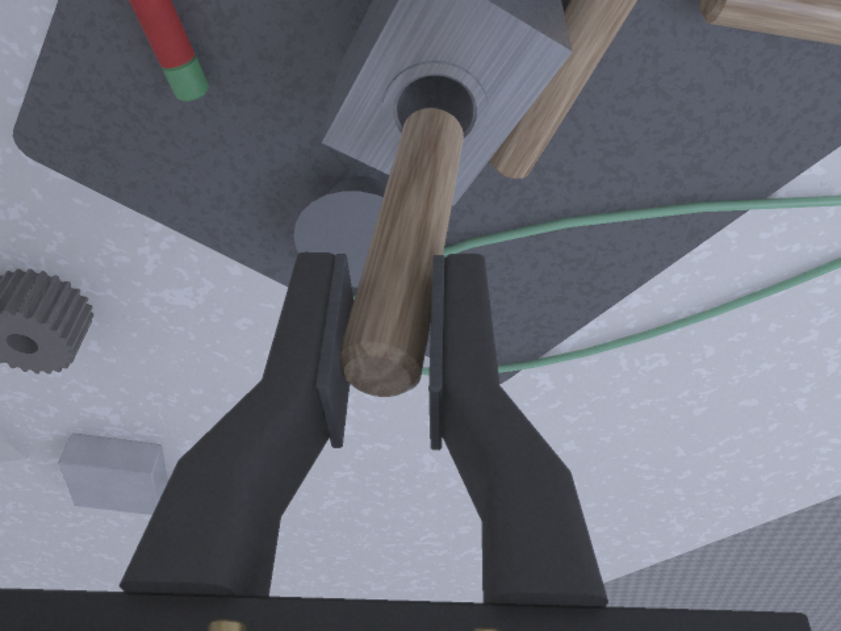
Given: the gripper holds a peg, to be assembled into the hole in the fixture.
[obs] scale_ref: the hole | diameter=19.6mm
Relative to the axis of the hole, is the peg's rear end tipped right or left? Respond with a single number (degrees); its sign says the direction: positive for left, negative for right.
6

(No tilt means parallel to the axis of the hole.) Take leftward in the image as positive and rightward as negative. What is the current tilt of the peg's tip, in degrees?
-6°

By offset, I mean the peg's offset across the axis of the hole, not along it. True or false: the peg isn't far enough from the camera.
False

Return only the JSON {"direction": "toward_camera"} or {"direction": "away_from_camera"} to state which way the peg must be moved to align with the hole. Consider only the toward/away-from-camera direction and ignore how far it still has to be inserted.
{"direction": "toward_camera"}

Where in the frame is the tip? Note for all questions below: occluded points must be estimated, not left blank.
(433, 131)

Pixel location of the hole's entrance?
(435, 113)

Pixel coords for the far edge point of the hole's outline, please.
(433, 145)

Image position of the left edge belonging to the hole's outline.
(396, 111)

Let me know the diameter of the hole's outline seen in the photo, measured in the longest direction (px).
77

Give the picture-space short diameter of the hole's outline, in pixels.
68

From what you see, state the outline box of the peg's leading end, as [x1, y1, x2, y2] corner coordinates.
[410, 110, 457, 151]

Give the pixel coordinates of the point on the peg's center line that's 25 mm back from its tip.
(419, 192)

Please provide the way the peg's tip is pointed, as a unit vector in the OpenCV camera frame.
[0.14, -0.74, 0.66]

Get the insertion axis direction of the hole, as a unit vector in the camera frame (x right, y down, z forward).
[0.04, -0.74, 0.67]

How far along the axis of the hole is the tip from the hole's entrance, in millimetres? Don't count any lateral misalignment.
2.6 mm

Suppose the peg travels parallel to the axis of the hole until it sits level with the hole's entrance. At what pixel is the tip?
(434, 125)
